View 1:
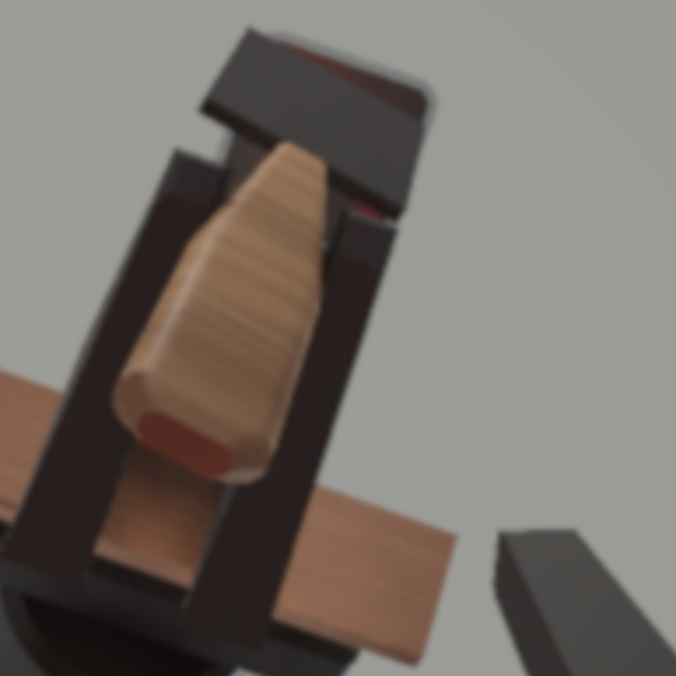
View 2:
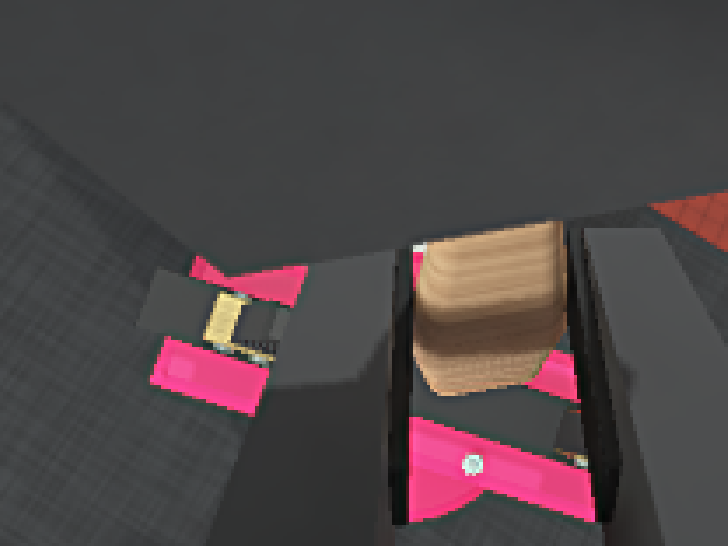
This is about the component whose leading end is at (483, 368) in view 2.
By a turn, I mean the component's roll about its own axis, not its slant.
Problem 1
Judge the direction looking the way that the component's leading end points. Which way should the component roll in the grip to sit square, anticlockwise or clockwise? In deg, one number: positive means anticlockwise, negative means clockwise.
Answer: -9
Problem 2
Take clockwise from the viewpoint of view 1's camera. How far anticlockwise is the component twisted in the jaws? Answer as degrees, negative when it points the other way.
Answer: -9
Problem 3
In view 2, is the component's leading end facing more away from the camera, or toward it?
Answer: Away
